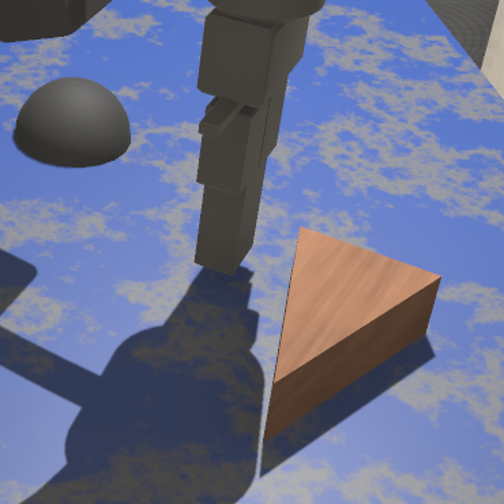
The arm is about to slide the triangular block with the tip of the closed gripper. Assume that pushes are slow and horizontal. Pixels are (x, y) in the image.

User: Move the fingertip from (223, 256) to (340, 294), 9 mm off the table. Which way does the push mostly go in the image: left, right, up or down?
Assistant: right

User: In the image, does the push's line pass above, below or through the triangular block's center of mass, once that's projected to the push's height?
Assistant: Above it

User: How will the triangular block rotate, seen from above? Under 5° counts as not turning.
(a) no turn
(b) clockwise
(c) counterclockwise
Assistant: b
